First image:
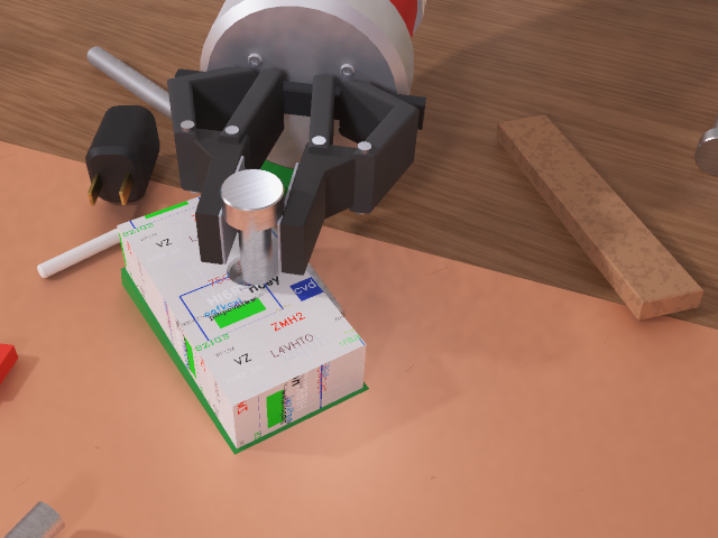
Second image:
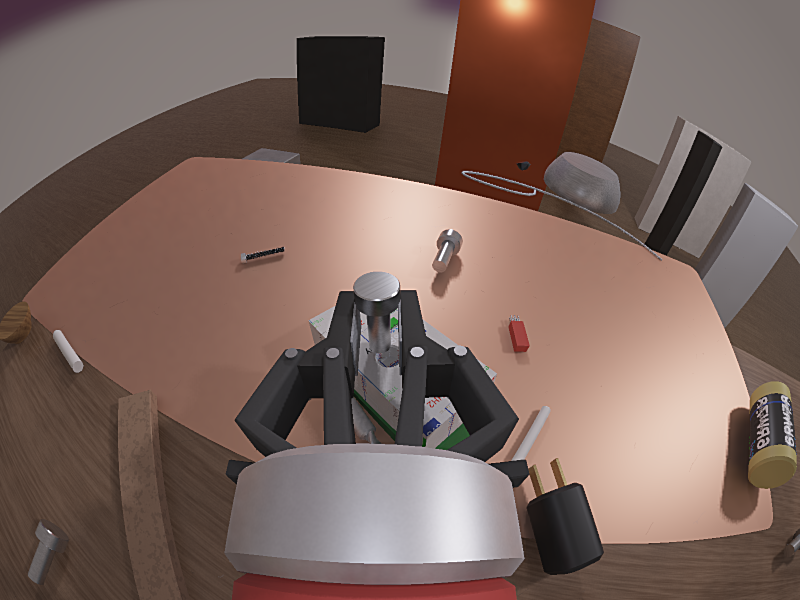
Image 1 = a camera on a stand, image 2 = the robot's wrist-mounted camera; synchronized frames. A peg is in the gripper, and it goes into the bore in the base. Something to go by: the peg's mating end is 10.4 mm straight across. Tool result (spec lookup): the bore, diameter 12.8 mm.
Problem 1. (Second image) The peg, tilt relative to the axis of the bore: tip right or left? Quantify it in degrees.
0 degrees
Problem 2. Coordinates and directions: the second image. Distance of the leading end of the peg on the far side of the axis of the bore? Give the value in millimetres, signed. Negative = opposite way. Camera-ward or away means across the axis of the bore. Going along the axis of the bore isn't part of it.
+4.3
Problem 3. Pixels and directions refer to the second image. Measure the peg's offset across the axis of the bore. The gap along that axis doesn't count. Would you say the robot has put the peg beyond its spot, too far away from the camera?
Yes
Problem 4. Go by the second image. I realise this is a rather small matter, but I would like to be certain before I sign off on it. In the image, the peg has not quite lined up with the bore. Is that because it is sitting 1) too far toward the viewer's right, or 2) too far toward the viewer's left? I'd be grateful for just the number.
2
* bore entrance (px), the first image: [248, 270]
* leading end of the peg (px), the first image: [257, 273]
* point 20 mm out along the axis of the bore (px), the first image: [245, 225]
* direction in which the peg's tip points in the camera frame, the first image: [-0.03, 0.70, 0.71]
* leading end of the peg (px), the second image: [380, 345]
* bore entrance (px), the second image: [388, 355]
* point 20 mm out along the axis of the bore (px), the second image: [387, 326]
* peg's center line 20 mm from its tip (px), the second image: [378, 314]
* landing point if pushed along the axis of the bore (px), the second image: [380, 349]
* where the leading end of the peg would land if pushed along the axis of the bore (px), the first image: [257, 280]
